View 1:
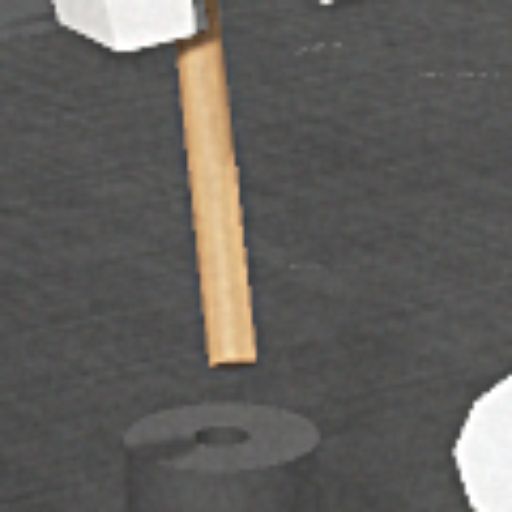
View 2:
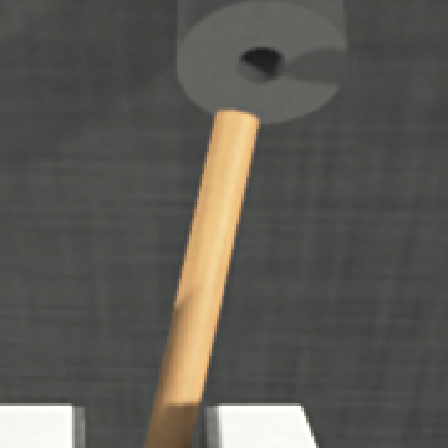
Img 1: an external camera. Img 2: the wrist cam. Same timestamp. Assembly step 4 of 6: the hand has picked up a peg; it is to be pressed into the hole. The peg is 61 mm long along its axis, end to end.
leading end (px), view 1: [232, 364]
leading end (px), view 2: [237, 117]
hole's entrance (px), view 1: [221, 436]

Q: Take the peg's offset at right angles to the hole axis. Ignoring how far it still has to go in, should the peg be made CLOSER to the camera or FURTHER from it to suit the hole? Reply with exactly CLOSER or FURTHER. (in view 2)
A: CLOSER

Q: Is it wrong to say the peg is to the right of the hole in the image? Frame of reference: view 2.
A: Yes

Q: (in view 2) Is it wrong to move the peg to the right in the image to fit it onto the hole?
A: No
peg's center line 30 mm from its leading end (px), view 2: [179, 390]
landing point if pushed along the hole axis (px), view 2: [237, 77]
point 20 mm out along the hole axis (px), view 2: [265, 203]
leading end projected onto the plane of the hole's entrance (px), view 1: [233, 425]
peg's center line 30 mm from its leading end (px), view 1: [201, 65]
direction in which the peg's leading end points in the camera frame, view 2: [0.23, -0.95, 0.21]
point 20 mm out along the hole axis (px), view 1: [217, 238]

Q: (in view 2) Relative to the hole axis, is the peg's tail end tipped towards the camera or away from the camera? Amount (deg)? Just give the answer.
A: away, 27°

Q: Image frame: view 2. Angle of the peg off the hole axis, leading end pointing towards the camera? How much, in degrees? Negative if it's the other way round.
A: 27

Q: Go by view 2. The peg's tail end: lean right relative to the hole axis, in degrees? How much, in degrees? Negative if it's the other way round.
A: -12

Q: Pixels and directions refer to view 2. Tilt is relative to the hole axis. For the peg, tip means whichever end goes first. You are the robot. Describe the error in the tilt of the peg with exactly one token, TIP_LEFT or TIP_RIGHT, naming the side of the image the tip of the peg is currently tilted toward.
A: TIP_RIGHT
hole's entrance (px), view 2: [261, 65]
